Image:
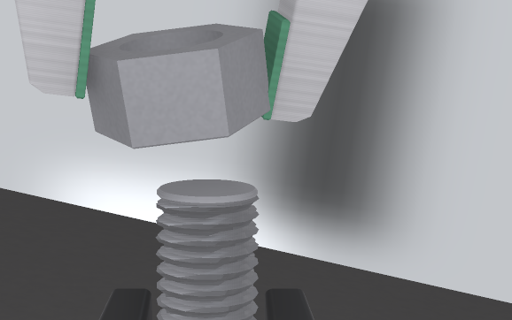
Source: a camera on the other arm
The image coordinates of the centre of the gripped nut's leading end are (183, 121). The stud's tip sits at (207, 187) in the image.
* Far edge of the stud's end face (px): (206, 179)
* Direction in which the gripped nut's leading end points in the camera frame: [0.11, 0.92, 0.36]
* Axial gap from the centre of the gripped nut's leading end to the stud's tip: 8.6 mm
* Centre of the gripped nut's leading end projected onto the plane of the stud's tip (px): (183, 172)

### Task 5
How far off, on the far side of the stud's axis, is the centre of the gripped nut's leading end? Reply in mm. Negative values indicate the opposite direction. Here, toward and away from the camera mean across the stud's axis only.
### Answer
14.0

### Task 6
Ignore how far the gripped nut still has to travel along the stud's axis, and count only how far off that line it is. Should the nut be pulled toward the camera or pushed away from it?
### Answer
pulled

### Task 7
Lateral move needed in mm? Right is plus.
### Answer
3.8 mm

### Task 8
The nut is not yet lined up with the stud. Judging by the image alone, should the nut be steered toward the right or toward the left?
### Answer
Toward the right

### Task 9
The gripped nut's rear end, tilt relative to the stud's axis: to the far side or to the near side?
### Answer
Near side

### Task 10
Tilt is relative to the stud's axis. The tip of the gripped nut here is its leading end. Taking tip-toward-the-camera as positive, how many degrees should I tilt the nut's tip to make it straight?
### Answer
9 degrees

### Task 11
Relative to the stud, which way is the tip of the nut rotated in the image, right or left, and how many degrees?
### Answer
Right, 8 degrees

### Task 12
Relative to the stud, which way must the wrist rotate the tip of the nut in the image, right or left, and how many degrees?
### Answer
Left, 8 degrees
